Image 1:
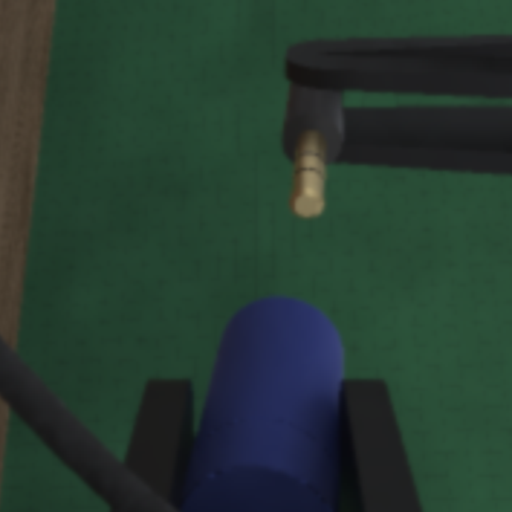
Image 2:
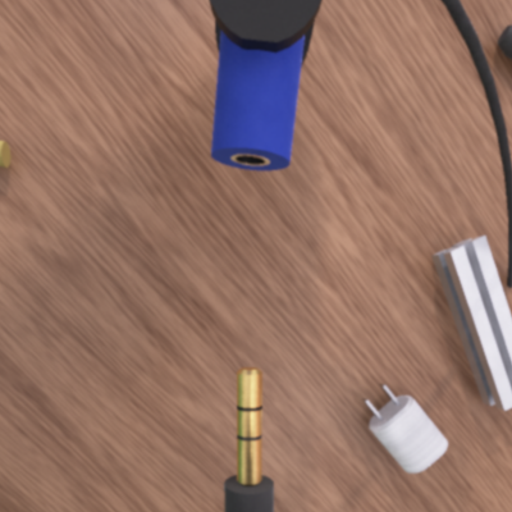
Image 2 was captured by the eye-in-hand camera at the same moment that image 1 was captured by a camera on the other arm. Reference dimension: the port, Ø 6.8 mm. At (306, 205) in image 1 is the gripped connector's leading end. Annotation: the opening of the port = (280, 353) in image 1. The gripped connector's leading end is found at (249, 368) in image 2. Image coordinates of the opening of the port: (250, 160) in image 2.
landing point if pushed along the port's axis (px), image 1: (292, 323)
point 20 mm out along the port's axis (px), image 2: (241, 252)
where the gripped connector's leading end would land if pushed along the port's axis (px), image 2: (271, 160)
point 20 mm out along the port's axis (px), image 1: (288, 292)
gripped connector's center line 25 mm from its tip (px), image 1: (310, 151)
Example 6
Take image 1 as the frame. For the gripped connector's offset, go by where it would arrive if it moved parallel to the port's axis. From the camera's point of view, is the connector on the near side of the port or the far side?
The near side.
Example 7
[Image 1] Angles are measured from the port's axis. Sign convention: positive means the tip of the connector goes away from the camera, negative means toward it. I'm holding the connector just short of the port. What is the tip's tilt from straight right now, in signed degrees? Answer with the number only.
6
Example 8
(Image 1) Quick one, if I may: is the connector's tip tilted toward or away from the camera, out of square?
Away
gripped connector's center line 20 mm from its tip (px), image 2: (249, 446)
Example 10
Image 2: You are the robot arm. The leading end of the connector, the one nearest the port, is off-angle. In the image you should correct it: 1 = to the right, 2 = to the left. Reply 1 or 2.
1
